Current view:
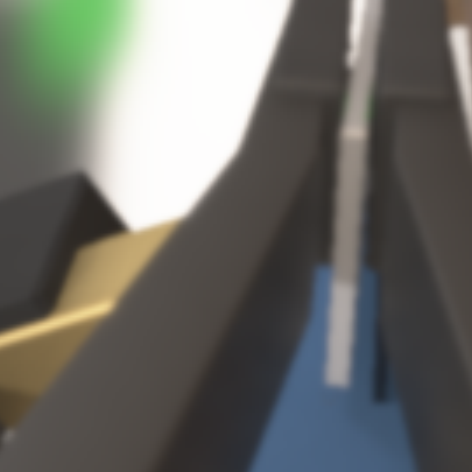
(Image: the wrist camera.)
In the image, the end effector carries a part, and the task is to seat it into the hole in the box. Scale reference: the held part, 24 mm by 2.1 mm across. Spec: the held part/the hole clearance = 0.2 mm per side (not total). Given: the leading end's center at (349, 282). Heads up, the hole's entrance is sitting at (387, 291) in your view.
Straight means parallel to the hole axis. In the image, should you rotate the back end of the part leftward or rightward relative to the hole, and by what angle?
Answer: Leftward, 10°

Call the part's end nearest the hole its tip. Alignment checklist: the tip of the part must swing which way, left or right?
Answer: right

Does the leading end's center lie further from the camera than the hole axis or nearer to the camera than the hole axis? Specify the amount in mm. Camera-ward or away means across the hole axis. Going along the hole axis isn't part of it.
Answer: 1.1 mm further

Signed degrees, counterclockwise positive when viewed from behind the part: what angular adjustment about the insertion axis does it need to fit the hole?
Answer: +2

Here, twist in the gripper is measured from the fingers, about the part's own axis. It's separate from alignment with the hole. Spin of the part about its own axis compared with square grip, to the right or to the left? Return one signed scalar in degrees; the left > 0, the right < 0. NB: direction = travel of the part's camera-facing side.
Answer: 2

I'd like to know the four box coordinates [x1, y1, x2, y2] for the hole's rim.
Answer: [371, 201, 399, 404]

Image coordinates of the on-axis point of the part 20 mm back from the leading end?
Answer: (359, 142)

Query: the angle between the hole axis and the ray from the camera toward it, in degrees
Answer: 37

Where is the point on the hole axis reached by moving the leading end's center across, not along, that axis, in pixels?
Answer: (385, 283)

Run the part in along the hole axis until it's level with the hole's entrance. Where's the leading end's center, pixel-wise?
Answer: (351, 290)

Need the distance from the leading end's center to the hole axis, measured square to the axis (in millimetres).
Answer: 4.1
